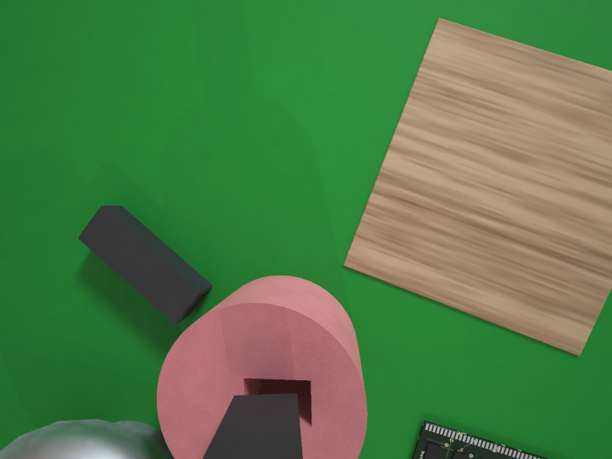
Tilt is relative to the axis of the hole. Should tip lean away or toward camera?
toward
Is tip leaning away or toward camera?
away
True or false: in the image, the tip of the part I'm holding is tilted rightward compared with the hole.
False
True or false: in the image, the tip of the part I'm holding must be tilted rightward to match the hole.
True
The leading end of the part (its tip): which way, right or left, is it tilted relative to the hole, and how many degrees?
Left, 4°
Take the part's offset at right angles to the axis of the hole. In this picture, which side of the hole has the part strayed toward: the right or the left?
It has strayed toward the left.
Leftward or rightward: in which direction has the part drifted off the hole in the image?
Leftward
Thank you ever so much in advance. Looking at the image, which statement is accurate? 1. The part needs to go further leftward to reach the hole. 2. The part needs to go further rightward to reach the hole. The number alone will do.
2
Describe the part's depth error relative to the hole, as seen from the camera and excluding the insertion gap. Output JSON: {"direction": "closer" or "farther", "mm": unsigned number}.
{"direction": "farther", "mm": 2.0}
